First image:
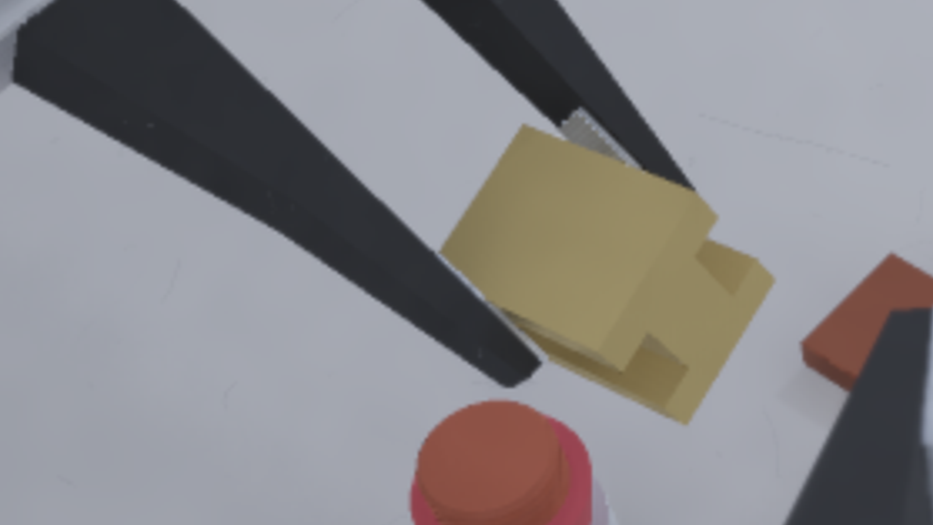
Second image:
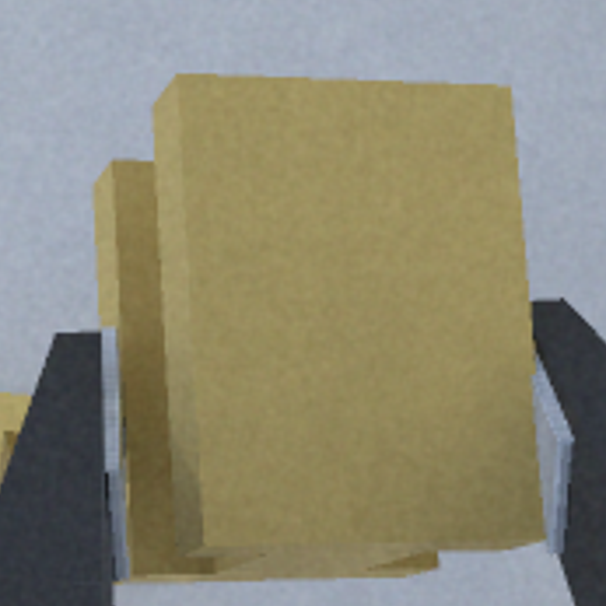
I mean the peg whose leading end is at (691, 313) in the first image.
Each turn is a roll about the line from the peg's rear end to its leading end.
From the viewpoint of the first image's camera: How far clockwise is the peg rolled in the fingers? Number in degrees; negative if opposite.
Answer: -16
